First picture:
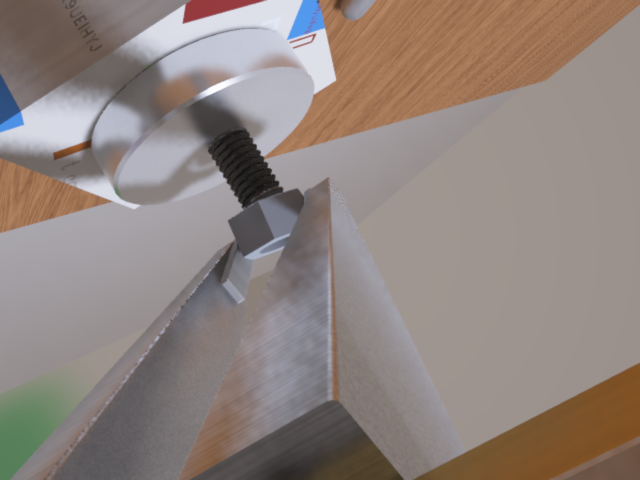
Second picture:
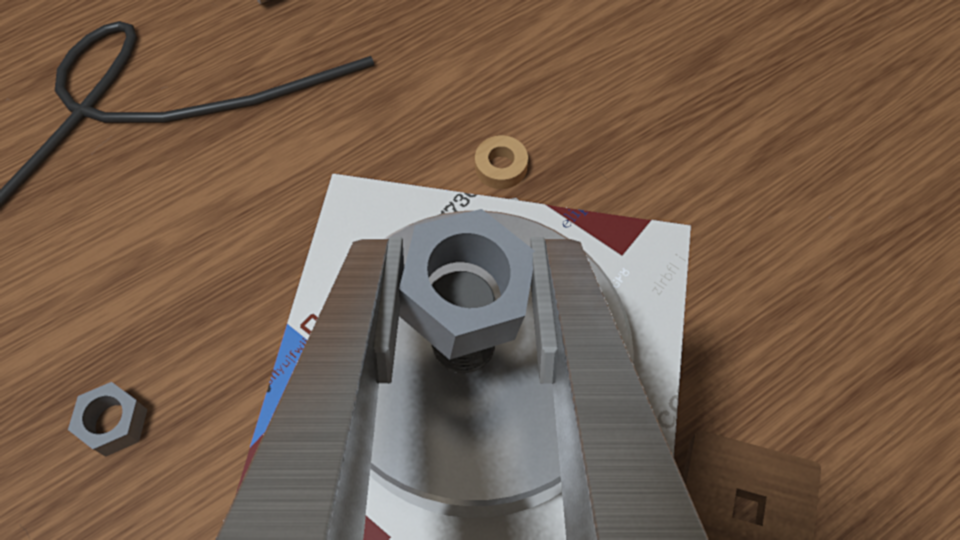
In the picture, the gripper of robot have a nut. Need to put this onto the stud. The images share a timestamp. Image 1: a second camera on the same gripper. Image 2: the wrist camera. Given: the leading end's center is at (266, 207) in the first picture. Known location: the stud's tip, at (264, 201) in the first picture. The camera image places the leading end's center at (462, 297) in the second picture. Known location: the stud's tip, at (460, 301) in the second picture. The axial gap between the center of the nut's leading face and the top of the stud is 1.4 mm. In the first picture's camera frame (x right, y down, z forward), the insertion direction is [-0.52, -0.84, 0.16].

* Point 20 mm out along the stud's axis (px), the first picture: (305, 267)
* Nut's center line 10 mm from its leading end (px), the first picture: (282, 242)
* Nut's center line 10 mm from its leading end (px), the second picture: (468, 270)
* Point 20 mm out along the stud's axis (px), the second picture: (455, 243)
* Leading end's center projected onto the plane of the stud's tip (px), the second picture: (462, 301)
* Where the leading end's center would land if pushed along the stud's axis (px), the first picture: (263, 202)

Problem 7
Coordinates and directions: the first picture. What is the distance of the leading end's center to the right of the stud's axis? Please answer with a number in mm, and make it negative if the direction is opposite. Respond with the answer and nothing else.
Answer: 0

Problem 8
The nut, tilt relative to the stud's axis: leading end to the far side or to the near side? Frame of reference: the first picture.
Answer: Near side

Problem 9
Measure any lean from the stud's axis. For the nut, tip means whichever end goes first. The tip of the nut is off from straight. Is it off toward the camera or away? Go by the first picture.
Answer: toward

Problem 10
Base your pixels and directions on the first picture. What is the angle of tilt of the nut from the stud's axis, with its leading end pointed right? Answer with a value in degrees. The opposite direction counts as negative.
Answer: 7

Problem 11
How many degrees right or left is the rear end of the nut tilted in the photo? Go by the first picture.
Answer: 7° left.

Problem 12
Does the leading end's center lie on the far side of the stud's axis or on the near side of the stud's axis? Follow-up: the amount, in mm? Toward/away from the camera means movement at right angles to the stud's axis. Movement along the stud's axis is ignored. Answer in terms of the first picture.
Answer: 0 mm
